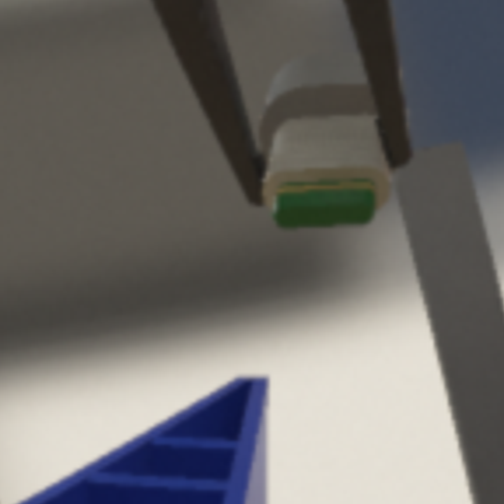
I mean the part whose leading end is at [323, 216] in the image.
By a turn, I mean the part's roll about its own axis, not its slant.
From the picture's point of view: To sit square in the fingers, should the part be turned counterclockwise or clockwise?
counterclockwise
